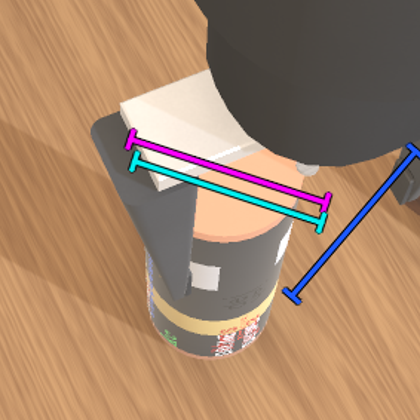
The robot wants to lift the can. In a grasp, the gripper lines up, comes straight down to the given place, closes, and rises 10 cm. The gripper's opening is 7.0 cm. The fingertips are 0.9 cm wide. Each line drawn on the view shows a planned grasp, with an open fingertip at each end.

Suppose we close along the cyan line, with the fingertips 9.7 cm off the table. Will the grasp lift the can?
Yes.
